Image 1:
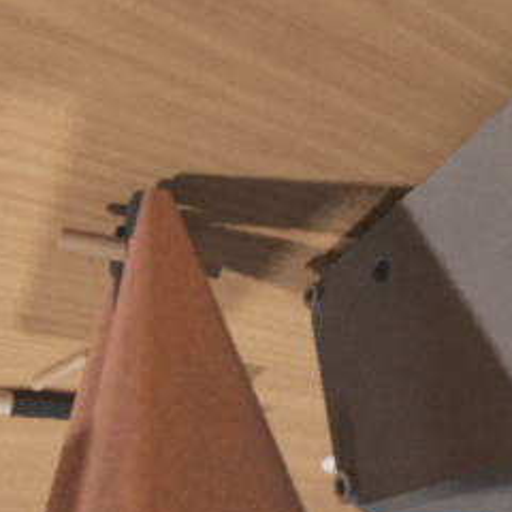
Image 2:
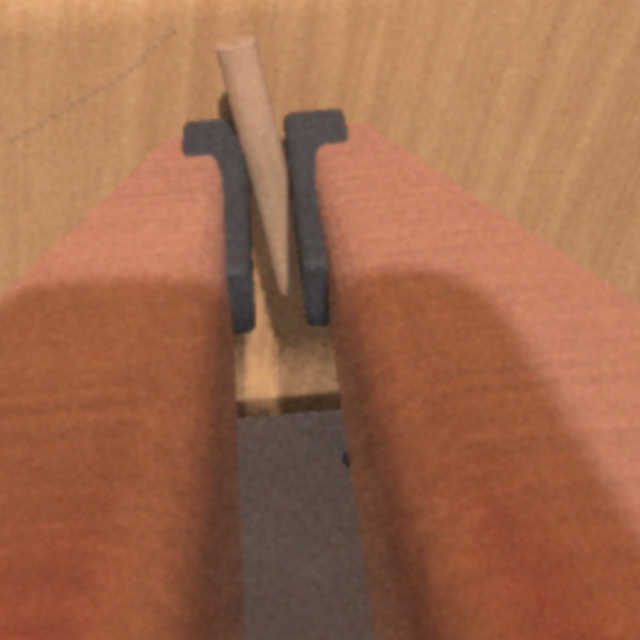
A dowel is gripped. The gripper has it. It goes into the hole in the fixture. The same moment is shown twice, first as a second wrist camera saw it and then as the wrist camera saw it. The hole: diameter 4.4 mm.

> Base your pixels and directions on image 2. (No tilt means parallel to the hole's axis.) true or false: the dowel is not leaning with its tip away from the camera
true
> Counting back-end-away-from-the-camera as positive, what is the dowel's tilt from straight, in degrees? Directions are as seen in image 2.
8.6 degrees
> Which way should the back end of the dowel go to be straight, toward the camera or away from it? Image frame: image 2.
Toward the camera, by 8.6°.
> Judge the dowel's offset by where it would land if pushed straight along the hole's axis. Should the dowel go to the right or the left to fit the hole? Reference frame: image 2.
It should go to the right.
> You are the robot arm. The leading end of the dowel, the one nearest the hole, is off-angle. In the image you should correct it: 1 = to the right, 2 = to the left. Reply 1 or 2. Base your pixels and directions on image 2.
2
